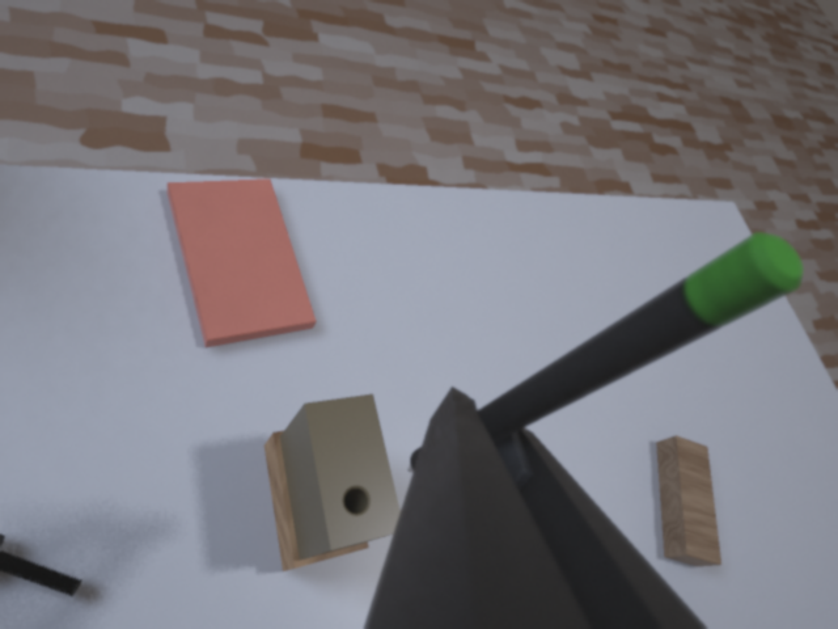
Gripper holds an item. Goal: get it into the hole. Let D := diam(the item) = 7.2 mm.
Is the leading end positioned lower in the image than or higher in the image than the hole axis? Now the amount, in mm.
0.6 mm higher
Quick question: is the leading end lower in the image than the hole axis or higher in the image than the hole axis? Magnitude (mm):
0.6 mm higher
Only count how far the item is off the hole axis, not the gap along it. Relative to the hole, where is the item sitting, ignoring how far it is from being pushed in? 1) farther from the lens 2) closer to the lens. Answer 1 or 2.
1
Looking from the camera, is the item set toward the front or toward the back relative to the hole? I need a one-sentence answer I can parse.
It is set toward the back.
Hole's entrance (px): (356, 500)
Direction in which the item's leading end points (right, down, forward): [-0.38, 0.44, 0.81]
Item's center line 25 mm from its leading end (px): (449, 447)
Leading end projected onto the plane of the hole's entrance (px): (358, 497)
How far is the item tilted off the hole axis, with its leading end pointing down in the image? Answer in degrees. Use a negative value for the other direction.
1
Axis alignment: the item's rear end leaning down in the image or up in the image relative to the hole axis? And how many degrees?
1° up
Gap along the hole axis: 43.9 mm
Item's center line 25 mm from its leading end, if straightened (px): (450, 447)
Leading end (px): (409, 470)
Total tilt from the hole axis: 1°
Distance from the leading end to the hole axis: 1.1 mm
